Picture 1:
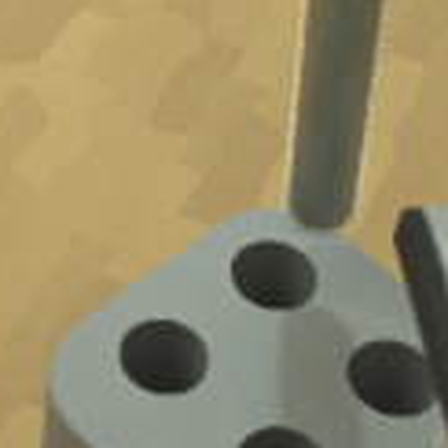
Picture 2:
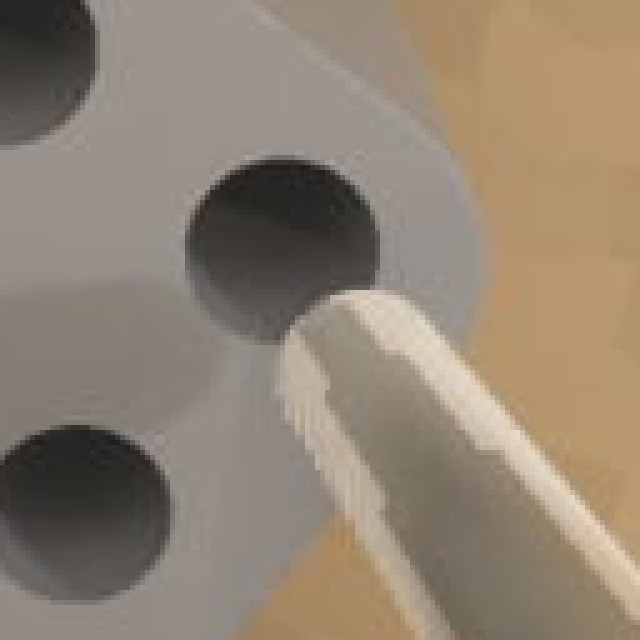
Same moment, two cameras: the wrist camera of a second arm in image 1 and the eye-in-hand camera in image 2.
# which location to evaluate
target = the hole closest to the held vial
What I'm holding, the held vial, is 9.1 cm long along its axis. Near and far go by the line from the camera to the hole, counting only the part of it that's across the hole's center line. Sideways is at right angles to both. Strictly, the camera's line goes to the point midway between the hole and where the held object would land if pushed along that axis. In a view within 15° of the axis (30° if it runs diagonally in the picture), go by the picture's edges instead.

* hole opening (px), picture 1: (273,275)
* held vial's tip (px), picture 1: (319,213)
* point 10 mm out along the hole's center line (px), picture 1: (286,229)
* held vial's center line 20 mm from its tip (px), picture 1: (333,99)
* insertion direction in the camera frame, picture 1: [-0.01, 0.67, 0.74]
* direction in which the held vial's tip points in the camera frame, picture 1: [0.07, 0.74, 0.67]
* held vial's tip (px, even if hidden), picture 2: (358,370)
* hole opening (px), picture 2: (282,252)
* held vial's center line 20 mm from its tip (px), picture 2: (422,459)
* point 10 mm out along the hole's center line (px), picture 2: (294,306)
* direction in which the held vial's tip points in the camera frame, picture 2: [-0.19, -0.25, 0.95]
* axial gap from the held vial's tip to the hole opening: 9.8 mm
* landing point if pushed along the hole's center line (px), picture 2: (344,314)
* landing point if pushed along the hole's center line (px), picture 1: (306,259)
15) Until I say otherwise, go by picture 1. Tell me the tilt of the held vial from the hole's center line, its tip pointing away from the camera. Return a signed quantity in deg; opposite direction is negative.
-4
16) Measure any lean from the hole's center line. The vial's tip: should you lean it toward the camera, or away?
away
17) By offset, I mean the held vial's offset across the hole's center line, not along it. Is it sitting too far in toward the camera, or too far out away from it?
Too far out away from it
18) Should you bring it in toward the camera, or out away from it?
In toward the camera
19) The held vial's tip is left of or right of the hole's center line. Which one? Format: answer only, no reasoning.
right
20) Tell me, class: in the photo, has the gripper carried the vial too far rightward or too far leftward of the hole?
It has carried it too far rightward.
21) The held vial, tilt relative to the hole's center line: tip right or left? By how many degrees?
7 deg right
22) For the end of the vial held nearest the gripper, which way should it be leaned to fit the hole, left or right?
right
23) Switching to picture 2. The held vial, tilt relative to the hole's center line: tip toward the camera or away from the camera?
away
